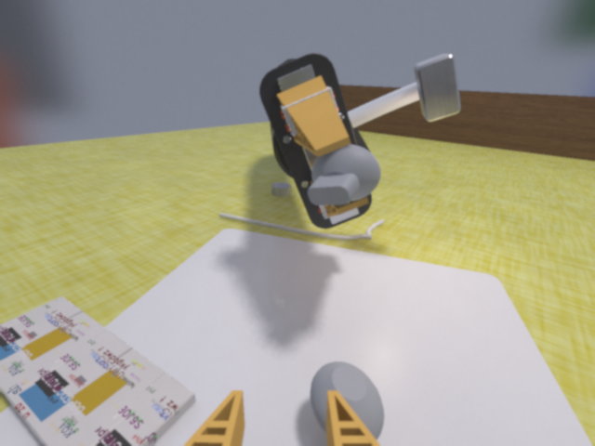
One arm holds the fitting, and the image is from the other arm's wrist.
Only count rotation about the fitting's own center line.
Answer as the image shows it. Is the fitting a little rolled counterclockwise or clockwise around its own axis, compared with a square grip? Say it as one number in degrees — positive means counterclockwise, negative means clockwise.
-4
